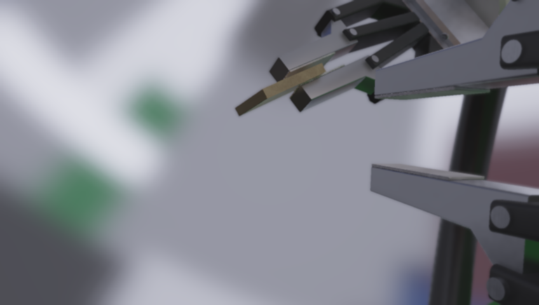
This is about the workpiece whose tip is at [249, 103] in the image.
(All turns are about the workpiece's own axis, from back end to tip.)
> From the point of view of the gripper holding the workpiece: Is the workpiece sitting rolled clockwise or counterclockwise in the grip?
counterclockwise
